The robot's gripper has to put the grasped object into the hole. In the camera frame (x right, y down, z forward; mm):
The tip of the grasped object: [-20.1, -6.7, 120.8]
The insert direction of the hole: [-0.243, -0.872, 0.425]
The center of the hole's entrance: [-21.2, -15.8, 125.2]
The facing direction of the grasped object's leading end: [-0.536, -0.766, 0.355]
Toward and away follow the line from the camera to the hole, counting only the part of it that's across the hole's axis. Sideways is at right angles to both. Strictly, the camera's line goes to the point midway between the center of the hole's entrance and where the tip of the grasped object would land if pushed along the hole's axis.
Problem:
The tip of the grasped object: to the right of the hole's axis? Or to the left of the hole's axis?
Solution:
Left
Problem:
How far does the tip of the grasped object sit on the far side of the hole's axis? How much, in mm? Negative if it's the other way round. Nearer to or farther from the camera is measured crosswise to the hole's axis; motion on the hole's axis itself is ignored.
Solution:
0.1
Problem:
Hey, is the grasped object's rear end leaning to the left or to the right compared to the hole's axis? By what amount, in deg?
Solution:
Right, 18.4 deg
